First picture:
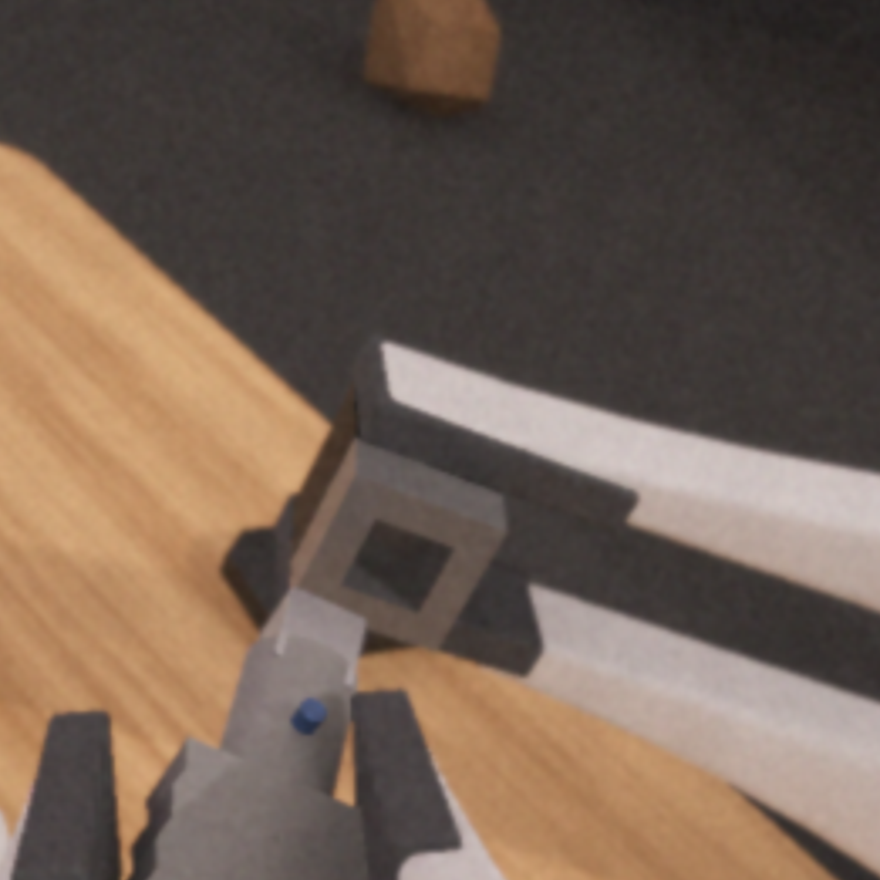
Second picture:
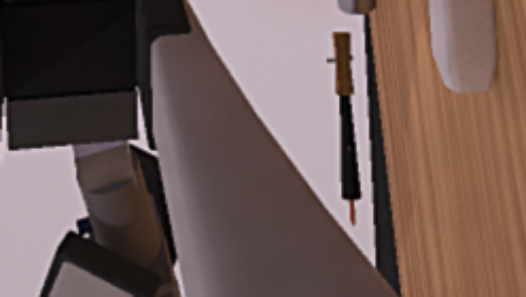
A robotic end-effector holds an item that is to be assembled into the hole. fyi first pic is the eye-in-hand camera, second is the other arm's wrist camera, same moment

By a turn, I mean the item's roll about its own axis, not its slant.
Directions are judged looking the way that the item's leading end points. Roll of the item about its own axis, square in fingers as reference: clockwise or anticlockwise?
Clockwise
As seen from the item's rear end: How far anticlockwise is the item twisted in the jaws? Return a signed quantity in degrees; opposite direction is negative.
-25.2
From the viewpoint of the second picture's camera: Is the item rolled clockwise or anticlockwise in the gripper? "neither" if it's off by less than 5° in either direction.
Anticlockwise
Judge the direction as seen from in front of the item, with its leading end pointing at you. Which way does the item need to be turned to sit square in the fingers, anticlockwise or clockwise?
Clockwise
